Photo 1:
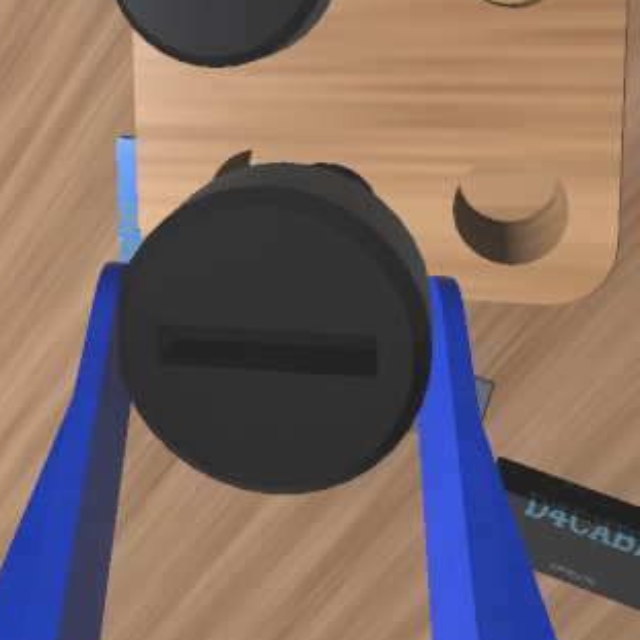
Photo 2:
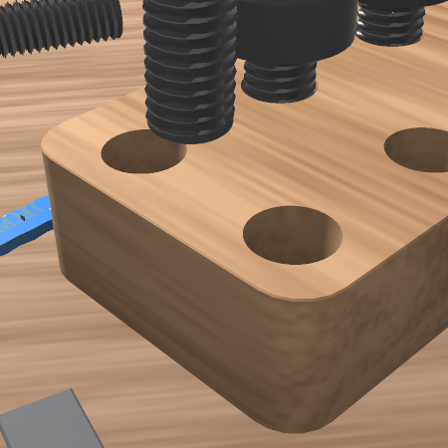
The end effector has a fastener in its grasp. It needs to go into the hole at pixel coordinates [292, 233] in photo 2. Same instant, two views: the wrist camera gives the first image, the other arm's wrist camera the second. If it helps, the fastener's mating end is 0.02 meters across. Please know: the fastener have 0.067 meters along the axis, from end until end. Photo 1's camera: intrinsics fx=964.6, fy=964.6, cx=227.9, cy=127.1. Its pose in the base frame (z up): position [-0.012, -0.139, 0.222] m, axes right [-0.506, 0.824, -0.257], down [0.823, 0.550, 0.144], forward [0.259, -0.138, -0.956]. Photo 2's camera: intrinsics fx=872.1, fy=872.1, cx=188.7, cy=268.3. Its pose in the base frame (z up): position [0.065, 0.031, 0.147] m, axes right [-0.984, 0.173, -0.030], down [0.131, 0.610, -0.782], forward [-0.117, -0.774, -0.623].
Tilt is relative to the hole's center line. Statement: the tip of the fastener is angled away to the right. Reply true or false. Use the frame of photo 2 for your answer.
false
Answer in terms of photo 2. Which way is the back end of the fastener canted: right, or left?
It's canted right.
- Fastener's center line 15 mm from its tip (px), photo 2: (190, 60)
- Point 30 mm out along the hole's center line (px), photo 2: (299, 105)
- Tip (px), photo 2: (190, 122)
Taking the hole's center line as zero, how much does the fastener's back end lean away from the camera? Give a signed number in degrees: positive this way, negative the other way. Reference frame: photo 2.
-2
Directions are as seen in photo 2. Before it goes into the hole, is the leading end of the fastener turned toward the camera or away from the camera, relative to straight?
away
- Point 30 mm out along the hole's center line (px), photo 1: (514, 253)
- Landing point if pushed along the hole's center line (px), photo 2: (191, 173)
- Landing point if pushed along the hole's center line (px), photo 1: (338, 198)
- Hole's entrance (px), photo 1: (510, 210)
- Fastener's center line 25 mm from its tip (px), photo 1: (309, 251)
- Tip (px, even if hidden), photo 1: (327, 214)
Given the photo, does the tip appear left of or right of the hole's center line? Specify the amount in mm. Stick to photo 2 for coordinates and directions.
22 mm left
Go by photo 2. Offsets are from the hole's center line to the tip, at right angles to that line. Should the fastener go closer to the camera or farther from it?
Closer
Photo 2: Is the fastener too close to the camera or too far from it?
Too far
